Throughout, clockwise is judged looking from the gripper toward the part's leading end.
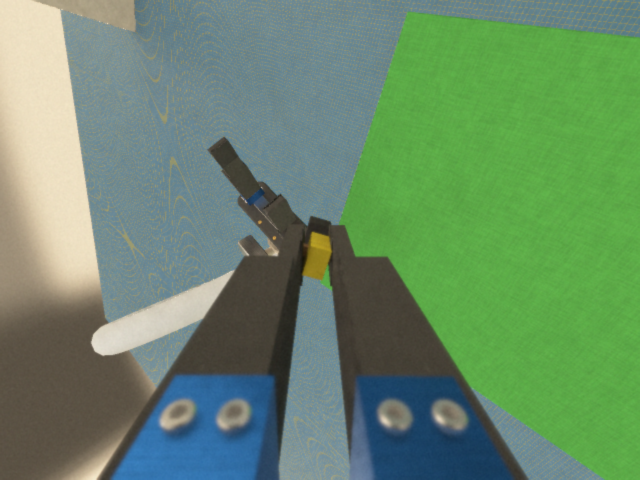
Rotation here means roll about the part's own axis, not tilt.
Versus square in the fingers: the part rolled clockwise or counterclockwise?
Clockwise
